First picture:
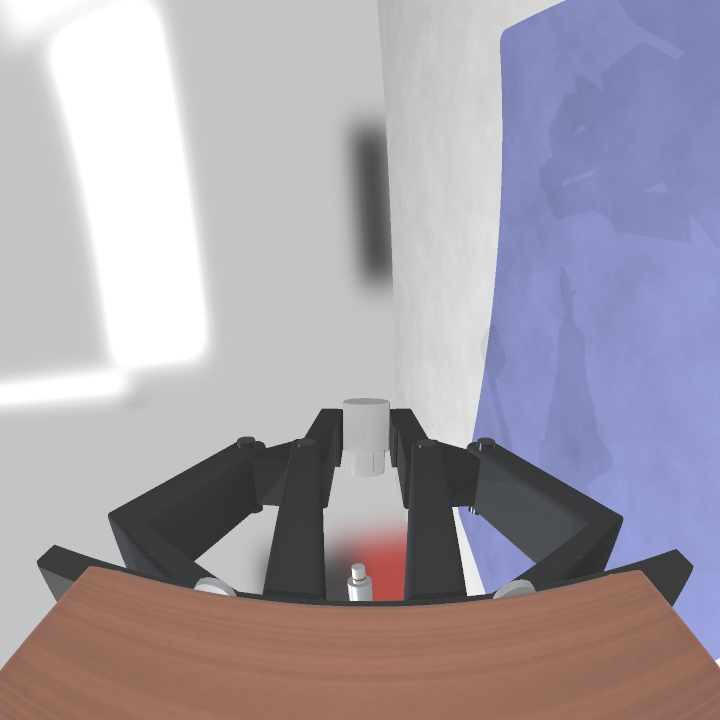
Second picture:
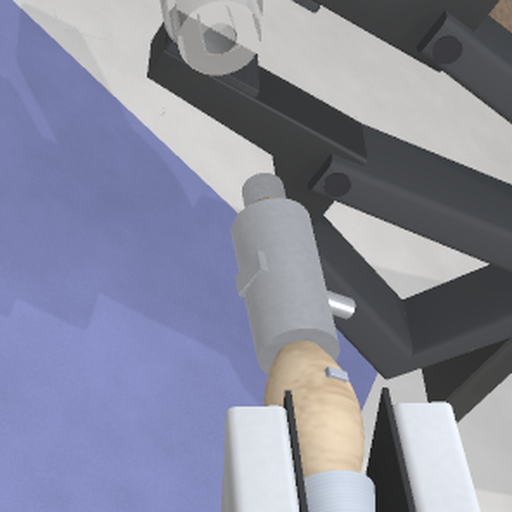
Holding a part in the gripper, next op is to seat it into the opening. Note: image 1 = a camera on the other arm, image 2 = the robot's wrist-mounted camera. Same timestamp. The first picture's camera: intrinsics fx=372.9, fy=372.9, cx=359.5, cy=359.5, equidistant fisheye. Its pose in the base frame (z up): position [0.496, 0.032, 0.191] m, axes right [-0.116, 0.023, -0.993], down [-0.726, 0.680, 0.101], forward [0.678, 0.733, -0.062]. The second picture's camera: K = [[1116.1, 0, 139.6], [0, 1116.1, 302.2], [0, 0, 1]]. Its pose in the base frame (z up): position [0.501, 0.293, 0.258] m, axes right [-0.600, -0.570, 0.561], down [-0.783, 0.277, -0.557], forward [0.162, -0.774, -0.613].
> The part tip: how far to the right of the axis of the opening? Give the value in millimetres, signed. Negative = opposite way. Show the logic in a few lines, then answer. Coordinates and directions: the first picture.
Tip at (358, 566), opening at (366, 471)
Gap along the axis ≈ 40.0 mm
Pushed straight in, it lands at (358, 469)
Its miss has a component of 7.7 px to the left
Scale that way ≈ 2.95 px/mm
Offset = 7.7 / 2.95 = 2.6 mm
Answer: -2.6
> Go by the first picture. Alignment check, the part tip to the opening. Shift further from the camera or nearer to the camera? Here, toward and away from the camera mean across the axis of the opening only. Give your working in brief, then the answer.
The first picture: tip at (358, 566), opening at (366, 471)
The second picture: tip at (262, 187), opening at (219, 39)
Let g be the gap along the axis, d the offset away from the first picture's camera, and s the offset to the right in the first picture
s ≈ -2.6 mm
In the first picture it looks 37.3 mm out along the axis: 0.94 g - 0.33 d = 37.3
In the second picture it looks 0.7 mm across the axis (right is positive): -0.71 d - 0.7 s = 0.7
Solving: g = 40.2 mm, d = 1.6 mm
Answer: Nearer
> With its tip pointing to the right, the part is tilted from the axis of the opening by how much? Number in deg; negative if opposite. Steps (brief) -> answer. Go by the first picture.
Tip at (358, 566)
10 mm back along its center line: (360, 587)
If it were straight, that would be at (358, 586)
The difference has a component of 1.9 px to the right
At about 2.6 px/mm, that's 1.9 / 2.6 = 0.7 mm
Its rear end leans asin(0.7 / 10) = 4° that way, so its tip points to the left
Answer: -4
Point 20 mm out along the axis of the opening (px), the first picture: (365, 523)
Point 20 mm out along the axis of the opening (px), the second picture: (238, 115)
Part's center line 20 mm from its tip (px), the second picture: (289, 312)
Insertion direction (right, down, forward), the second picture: [-0.08, -0.69, 0.72]
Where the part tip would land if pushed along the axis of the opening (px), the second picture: (219, 20)
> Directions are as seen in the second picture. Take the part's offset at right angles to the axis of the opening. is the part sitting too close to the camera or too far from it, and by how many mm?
too close to the camera, 3.0 mm
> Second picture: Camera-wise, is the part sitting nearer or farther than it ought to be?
nearer
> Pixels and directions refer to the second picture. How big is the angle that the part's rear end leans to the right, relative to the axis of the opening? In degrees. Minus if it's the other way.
-1
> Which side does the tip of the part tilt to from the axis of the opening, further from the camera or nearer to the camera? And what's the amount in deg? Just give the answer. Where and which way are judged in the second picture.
Nearer, 5°
